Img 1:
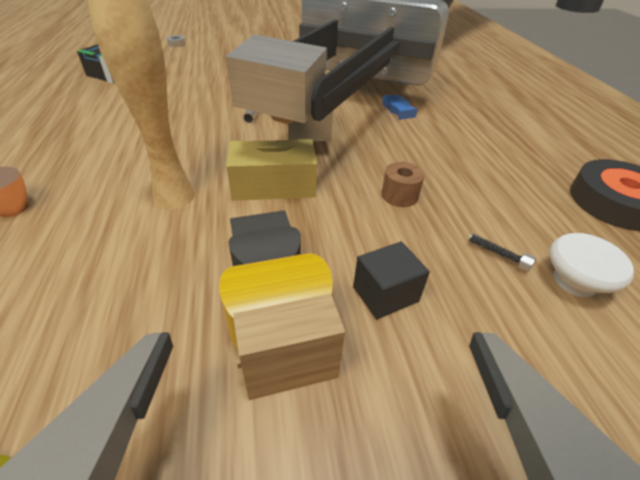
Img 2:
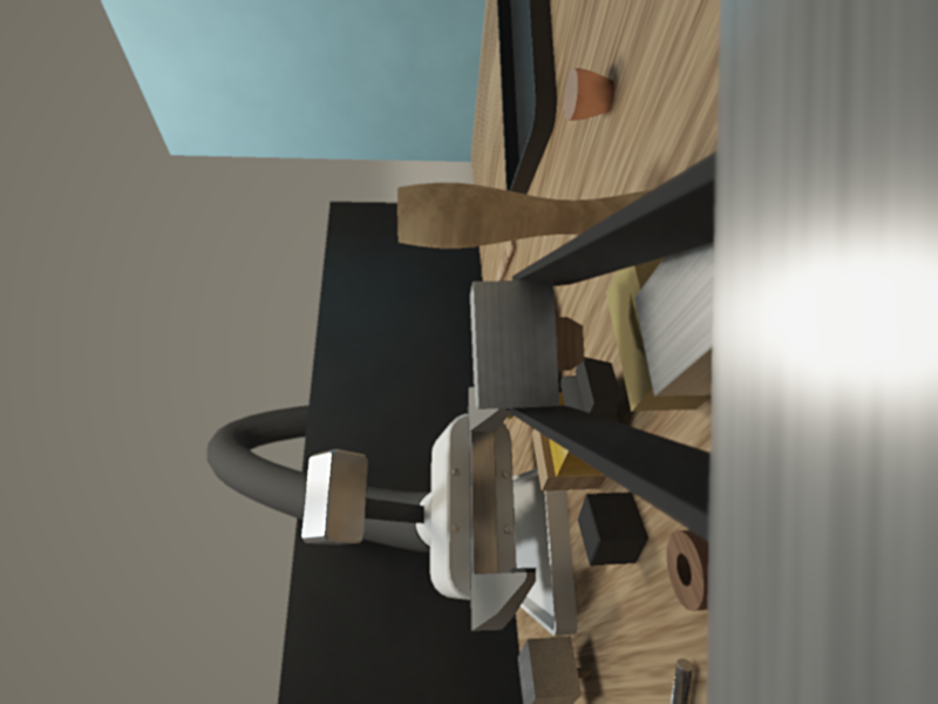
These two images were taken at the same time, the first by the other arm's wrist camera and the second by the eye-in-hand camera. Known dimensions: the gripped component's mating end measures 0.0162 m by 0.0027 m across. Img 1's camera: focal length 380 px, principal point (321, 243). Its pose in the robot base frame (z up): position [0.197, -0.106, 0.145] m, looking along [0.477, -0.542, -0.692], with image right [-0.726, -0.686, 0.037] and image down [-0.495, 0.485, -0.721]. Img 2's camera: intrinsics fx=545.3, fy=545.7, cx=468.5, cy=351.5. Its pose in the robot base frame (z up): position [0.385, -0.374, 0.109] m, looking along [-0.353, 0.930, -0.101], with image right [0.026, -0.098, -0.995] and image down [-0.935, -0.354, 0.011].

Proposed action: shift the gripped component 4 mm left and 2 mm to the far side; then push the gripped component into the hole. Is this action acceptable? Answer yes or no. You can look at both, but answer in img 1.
No. Tilt the gripped component's rear end 4.8° to the far side, pivoting on its leading end. Turn it 26.3° counterclockwise, as seen from its rear end. Then make that move, and guide it straight in.
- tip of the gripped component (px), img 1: (280, 121)
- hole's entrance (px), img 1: (274, 149)
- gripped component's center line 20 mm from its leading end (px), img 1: (278, 81)
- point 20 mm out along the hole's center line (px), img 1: (272, 112)
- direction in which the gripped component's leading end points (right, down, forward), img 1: [-0.04, 0.66, 0.75]
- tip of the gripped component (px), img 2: (583, 343)
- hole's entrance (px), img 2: (634, 328)
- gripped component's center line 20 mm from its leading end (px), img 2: (517, 346)
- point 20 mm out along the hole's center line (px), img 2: (570, 328)
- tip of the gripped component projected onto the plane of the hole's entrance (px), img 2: (635, 342)
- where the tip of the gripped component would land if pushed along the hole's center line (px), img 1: (282, 150)
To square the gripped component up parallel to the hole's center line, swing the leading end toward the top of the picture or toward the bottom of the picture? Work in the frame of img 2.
down
